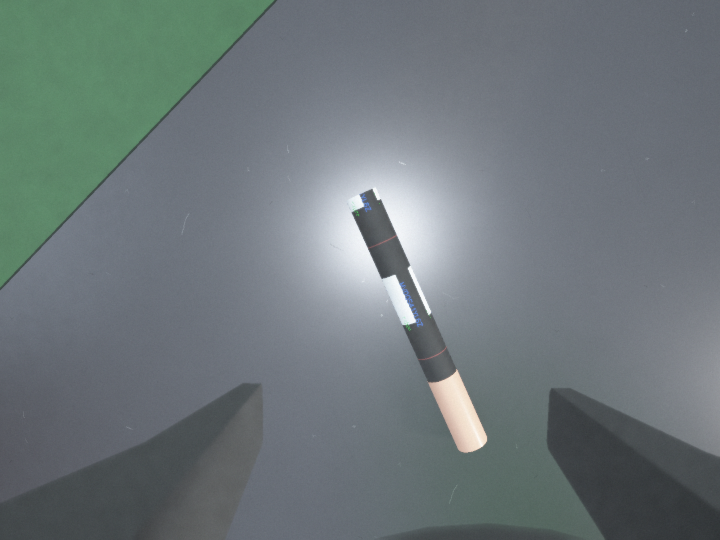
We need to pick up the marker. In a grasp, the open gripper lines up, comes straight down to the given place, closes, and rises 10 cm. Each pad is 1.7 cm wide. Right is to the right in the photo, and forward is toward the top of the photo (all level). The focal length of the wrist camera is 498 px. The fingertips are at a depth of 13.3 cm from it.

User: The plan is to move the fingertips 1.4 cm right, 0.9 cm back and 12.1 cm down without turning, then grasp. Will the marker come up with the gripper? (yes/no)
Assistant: yes

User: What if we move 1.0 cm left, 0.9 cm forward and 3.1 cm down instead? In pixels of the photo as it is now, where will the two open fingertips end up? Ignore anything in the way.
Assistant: (252, 347) and (484, 351)

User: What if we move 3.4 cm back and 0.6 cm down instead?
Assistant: (269, 516) and (535, 522)
